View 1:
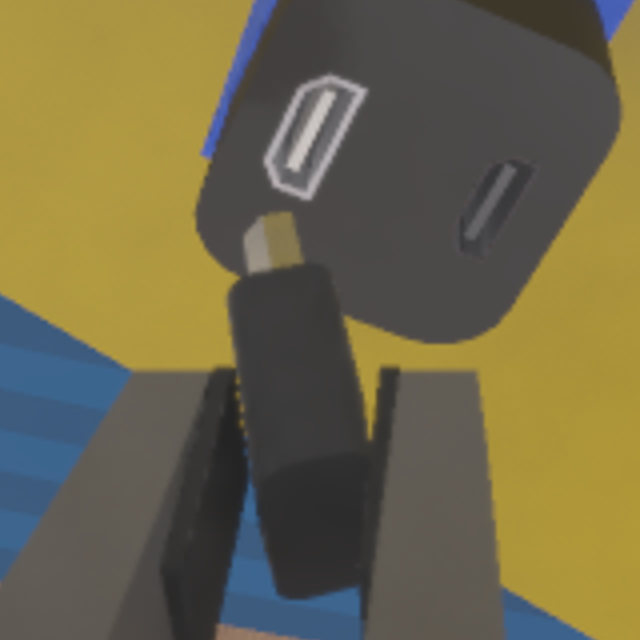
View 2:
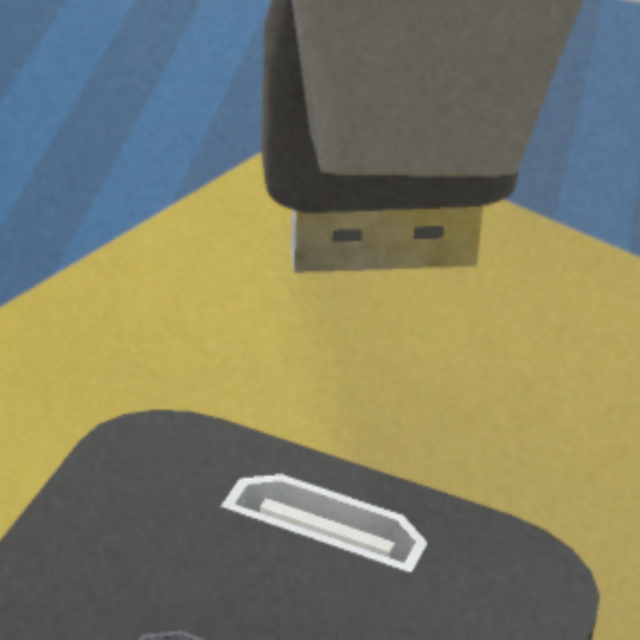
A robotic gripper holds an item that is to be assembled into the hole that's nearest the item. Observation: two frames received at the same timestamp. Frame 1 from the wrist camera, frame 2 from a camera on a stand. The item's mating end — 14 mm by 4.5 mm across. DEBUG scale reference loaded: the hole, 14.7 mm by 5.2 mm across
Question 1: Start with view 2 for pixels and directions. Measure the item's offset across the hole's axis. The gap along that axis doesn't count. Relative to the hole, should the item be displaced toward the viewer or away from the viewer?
Toward the viewer
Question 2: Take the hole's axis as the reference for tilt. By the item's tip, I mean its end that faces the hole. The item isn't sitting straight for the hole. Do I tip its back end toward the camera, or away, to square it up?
Away
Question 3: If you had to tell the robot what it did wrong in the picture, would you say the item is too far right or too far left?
I'd say it's too far right.
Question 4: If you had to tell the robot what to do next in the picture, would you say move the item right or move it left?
I'd say move it left.
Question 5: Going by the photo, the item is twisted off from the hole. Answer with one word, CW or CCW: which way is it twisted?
CCW
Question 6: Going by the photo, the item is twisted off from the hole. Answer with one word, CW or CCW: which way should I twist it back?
CW
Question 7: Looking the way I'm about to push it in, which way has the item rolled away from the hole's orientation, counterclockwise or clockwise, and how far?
Counterclockwise, 27°.
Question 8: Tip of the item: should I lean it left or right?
Left.
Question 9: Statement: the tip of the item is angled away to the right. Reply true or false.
true
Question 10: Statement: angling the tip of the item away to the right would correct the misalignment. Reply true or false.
false
